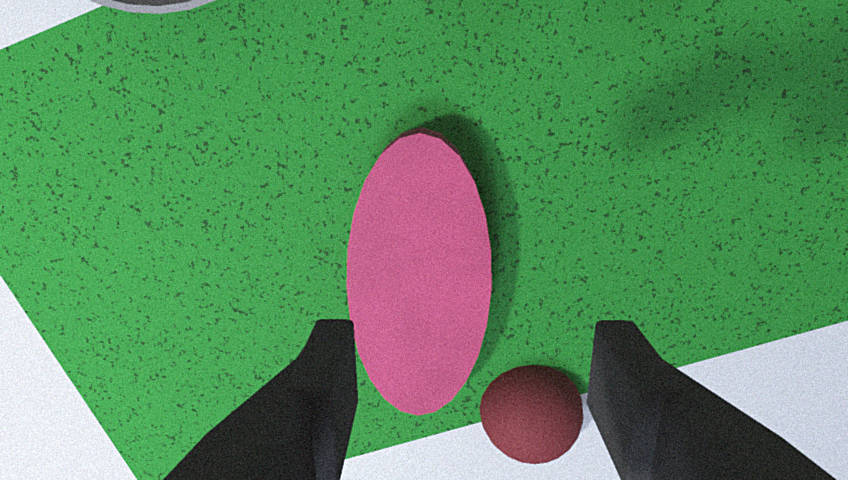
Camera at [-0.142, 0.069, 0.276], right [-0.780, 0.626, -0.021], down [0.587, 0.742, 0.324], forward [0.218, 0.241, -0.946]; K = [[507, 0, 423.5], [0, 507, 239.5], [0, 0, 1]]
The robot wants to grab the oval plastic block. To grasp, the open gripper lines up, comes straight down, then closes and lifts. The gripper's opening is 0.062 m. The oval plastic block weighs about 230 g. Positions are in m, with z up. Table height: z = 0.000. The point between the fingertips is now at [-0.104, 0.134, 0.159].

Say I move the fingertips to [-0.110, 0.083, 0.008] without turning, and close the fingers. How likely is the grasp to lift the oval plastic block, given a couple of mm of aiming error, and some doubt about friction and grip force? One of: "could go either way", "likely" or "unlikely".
unlikely

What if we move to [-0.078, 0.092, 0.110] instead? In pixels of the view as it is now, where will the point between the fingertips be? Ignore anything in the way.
[331, 242]

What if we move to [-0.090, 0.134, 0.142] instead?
[431, 355]

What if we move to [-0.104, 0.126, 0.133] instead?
[451, 298]

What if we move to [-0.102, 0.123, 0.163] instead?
[443, 345]
